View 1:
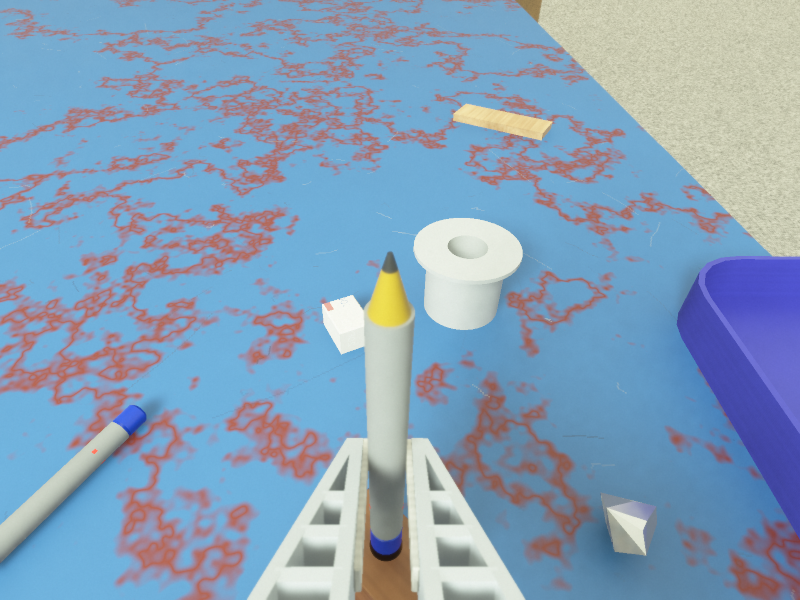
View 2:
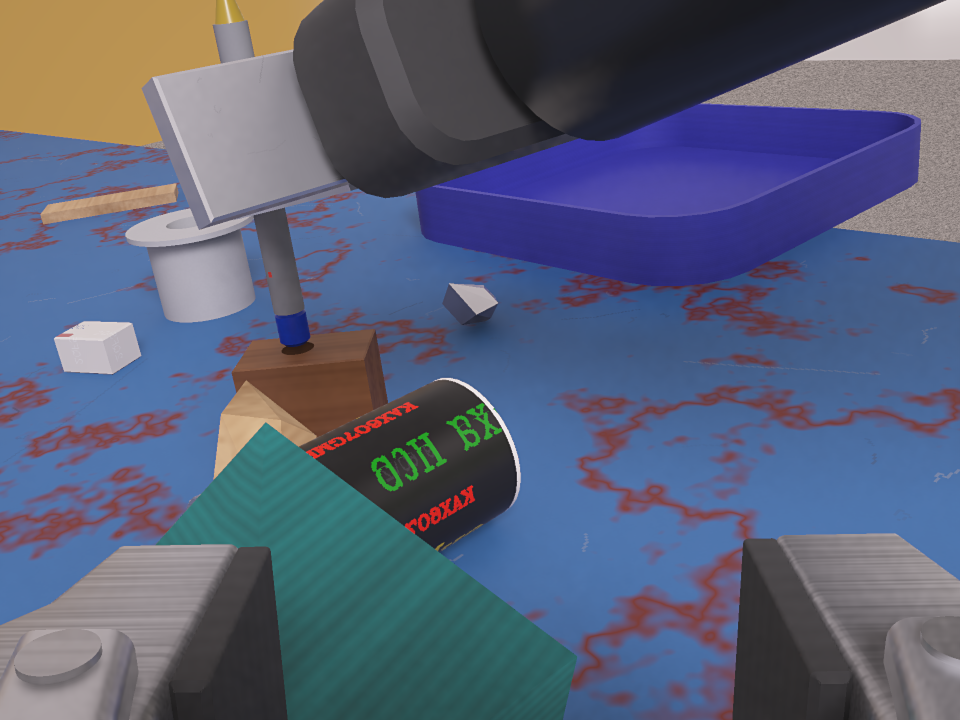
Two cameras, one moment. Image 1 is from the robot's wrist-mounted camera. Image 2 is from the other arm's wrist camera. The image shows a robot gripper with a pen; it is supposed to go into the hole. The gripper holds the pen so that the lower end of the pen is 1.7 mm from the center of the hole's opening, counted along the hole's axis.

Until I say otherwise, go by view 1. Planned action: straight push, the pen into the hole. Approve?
Yes. It's lined up and straight, so guide it straight in.
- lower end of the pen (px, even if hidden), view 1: [386, 540]
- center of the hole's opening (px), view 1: [386, 544]
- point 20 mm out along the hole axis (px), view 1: [386, 508]
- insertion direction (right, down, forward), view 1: [-0.02, 0.74, 0.67]
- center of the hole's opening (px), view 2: [297, 348]
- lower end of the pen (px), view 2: [296, 342]
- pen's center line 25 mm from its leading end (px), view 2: [278, 254]
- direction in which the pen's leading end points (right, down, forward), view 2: [0.12, 0.91, 0.39]
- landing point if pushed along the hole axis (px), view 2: [297, 348]
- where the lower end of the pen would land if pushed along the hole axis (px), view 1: [386, 543]
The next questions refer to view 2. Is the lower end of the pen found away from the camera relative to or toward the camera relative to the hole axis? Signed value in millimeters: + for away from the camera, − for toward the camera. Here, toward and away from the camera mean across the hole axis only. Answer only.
0
